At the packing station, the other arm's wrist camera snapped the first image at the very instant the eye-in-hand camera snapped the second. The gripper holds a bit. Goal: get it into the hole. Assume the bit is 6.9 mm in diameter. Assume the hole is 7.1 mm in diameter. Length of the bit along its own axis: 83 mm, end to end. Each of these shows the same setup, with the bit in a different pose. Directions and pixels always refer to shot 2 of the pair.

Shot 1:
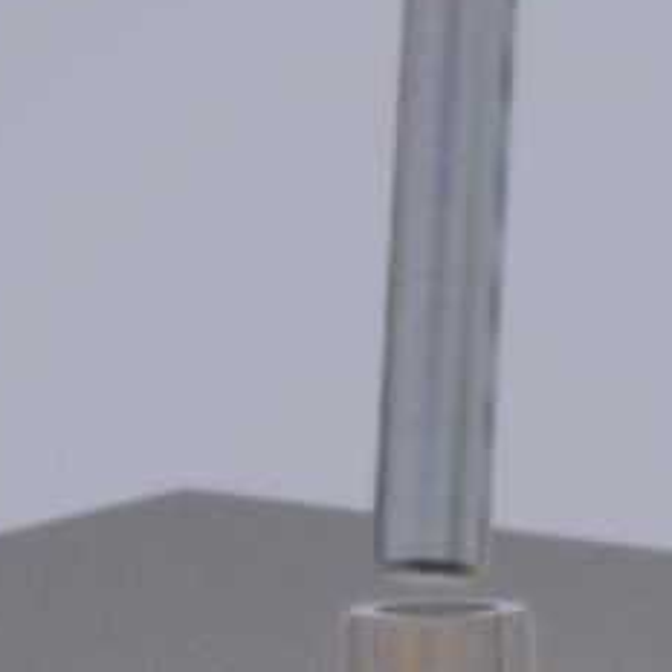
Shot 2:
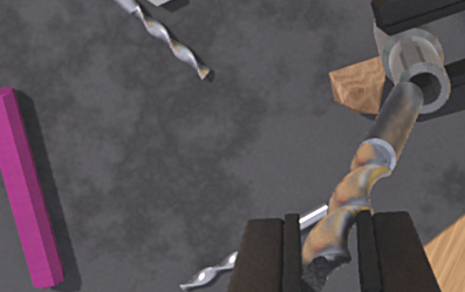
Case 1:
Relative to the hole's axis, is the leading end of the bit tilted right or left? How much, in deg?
13° right
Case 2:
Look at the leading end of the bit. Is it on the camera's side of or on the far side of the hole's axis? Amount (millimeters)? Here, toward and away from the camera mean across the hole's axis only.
0 mm
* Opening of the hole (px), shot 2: (423, 88)
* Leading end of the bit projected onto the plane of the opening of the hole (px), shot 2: (406, 95)

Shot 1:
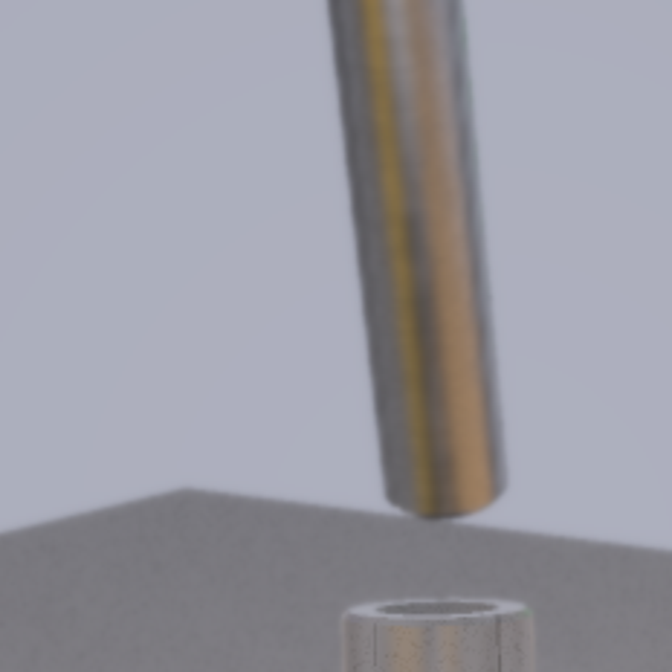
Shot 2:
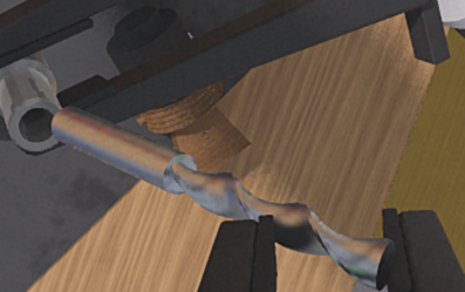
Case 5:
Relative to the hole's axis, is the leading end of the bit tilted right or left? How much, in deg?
20° left
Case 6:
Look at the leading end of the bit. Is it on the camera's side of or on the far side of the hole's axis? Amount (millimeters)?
0 mm
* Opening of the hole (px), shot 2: (37, 125)
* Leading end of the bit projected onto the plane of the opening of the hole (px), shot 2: (60, 112)

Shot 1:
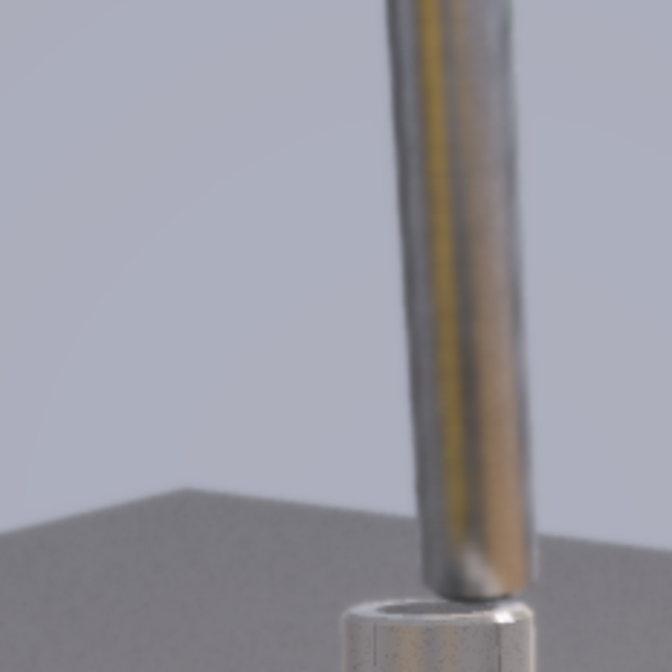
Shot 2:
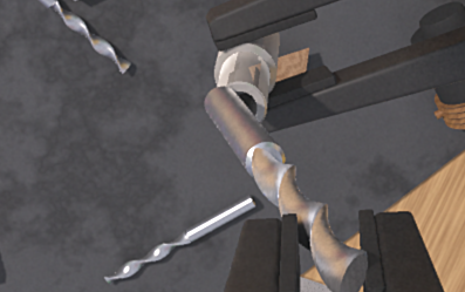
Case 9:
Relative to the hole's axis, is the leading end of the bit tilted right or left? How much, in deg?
15° left
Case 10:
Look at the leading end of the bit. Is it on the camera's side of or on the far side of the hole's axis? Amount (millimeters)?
1 mm to the camera's side
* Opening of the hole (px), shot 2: (239, 107)
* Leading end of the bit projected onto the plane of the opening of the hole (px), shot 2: (220, 100)

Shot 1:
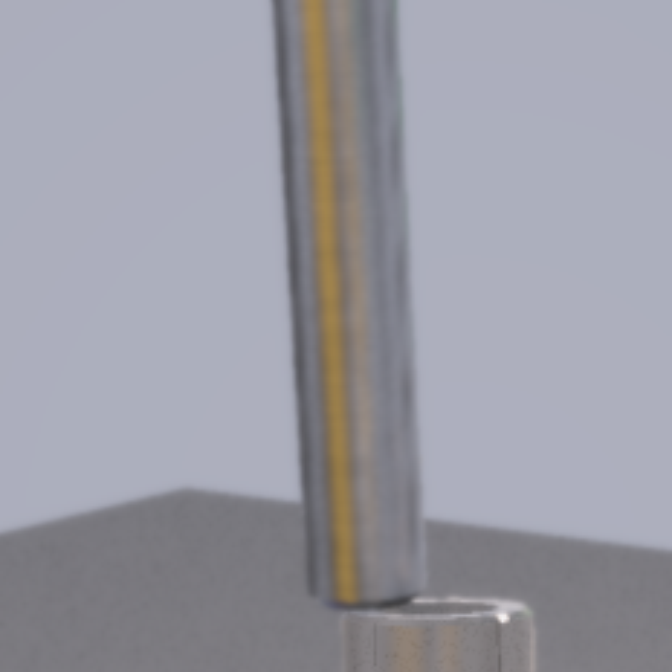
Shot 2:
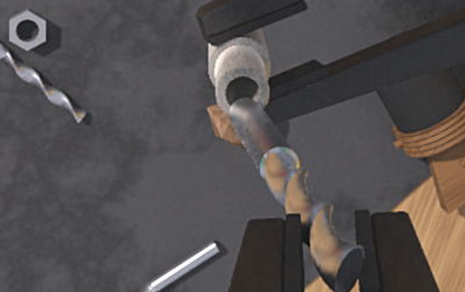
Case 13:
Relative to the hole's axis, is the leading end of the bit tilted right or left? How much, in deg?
7° left
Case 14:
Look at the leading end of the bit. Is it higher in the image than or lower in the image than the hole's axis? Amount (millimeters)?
4 mm lower
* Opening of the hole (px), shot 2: (242, 93)
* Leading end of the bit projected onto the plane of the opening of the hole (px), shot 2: (244, 112)

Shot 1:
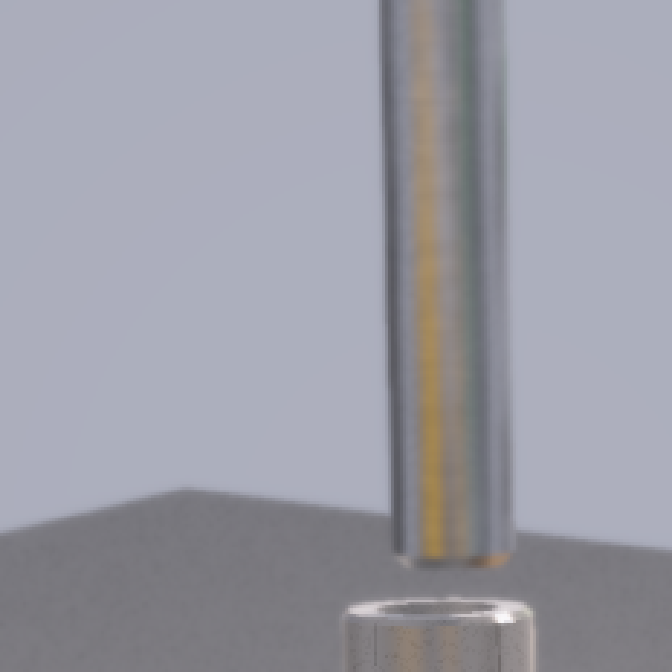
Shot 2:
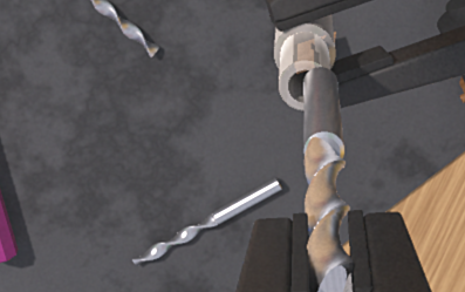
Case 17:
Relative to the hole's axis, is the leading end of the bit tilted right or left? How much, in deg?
0°
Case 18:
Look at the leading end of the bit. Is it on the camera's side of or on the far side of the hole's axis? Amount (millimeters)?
2 mm to the camera's side
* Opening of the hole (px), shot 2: (305, 86)
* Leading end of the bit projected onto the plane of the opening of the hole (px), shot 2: (320, 77)

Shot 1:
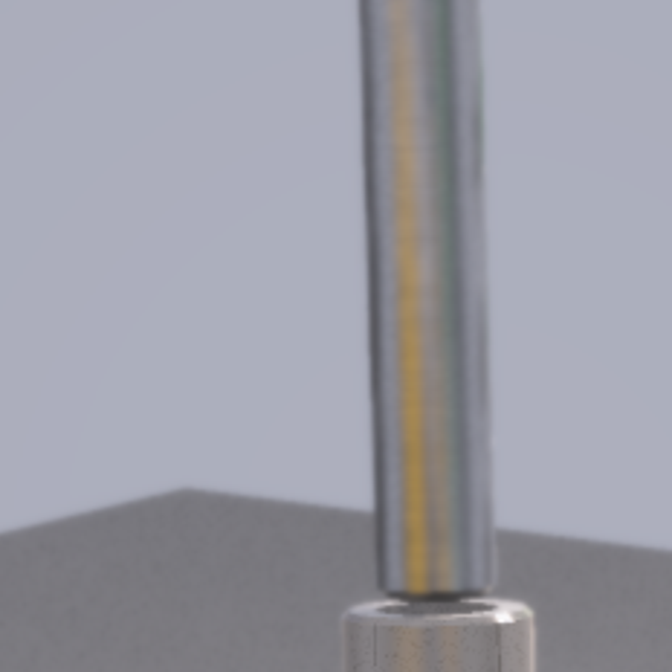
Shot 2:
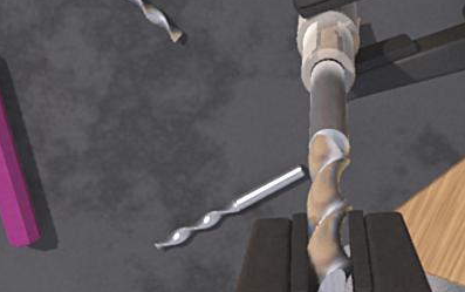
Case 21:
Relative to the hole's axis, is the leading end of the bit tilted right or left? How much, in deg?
0°
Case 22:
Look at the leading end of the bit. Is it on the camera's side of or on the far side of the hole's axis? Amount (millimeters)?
0 mm
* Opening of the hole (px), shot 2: (328, 74)
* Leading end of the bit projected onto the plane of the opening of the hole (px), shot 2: (328, 74)
